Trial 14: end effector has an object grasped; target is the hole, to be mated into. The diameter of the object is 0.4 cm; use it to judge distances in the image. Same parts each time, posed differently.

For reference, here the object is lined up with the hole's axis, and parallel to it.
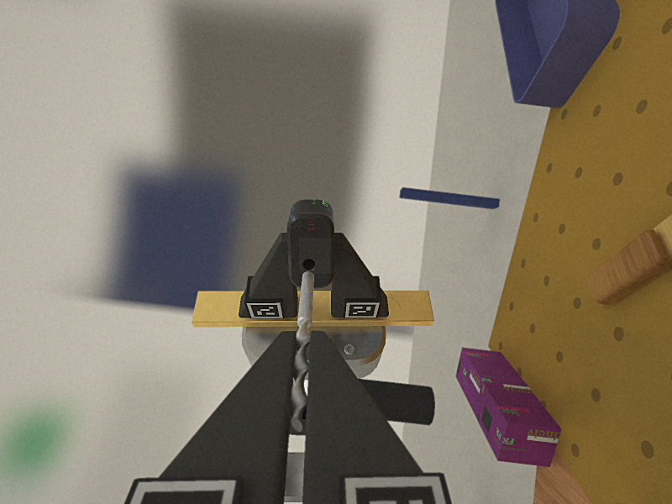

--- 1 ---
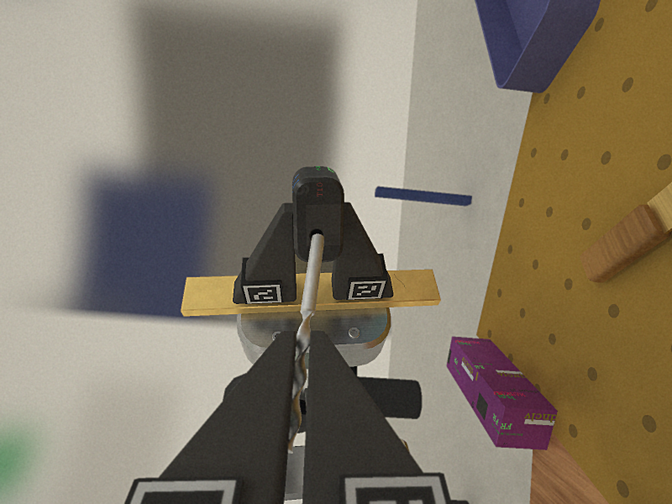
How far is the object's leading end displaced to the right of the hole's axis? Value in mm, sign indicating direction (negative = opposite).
0.4

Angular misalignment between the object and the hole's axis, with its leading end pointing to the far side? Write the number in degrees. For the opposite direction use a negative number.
-26

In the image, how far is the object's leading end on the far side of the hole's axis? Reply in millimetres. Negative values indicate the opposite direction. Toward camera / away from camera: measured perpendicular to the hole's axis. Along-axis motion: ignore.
-1.3
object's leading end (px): [318, 237]
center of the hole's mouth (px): [316, 235]
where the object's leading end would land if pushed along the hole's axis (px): [317, 231]
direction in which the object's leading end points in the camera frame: [0.08, -0.77, 0.63]

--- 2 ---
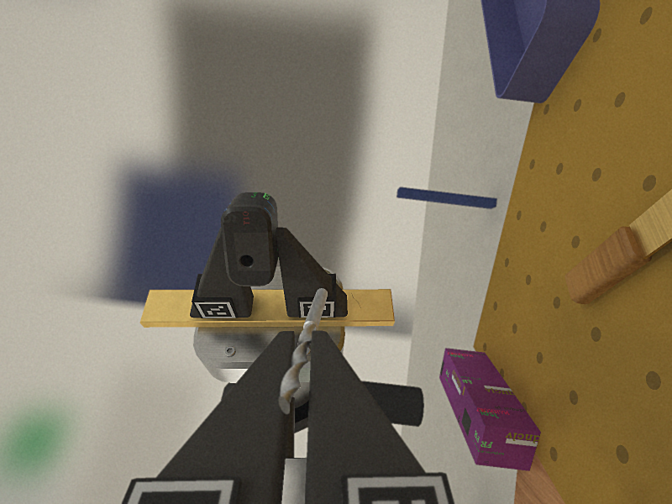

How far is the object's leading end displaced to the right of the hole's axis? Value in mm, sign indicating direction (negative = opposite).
27.3

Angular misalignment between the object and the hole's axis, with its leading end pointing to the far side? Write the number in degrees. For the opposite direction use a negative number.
9

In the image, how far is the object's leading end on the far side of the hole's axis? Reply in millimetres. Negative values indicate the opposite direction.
5.1
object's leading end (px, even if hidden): [322, 293]
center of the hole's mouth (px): [246, 261]
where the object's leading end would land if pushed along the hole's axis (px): [322, 288]
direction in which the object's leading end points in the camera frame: [0.08, -0.24, 0.97]

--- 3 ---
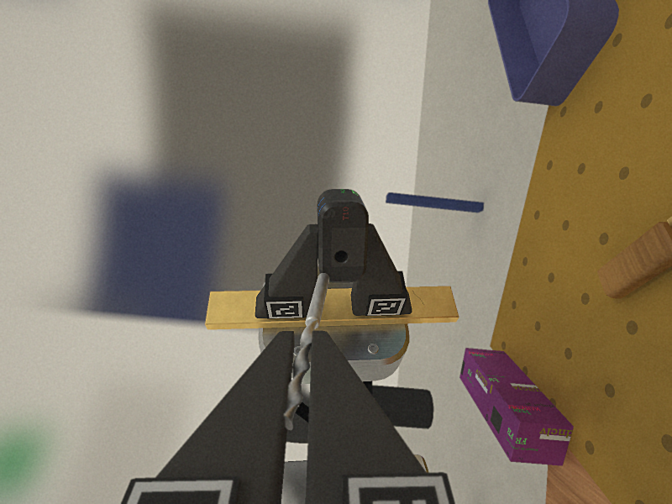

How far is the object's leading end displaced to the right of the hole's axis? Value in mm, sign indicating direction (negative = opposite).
-6.9

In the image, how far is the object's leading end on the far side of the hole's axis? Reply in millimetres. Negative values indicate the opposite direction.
5.8
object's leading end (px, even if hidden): [323, 277]
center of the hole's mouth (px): [341, 257]
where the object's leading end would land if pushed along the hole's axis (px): [323, 275]
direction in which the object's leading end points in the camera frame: [0.09, -0.40, 0.91]

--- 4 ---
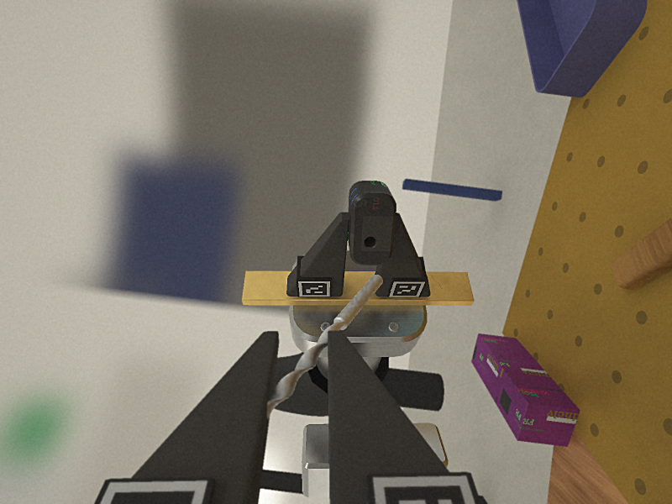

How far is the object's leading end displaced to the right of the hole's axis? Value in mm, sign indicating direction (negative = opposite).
-0.8

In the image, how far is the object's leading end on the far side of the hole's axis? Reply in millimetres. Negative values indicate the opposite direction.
3.3
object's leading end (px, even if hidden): [377, 279]
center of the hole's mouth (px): [370, 242]
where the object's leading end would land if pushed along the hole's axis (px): [370, 250]
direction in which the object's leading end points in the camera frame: [0.46, -0.39, 0.80]
